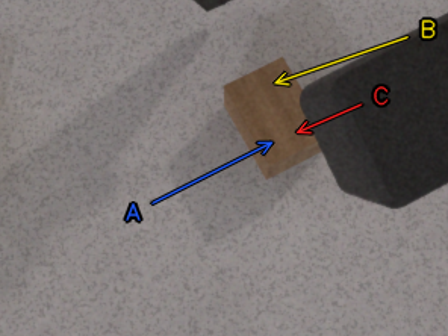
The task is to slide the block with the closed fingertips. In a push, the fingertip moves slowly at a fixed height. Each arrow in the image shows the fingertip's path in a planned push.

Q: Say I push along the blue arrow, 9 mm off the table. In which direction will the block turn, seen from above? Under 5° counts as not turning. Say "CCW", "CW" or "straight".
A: CCW
